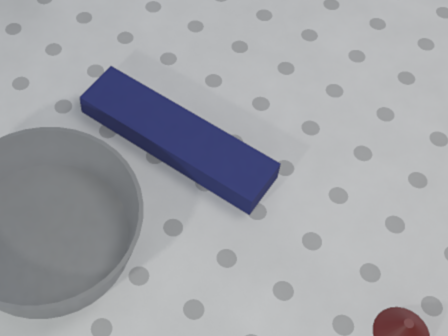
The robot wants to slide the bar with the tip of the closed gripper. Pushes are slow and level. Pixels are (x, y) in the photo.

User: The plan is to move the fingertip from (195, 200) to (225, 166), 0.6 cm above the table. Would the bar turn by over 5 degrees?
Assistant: Yes.
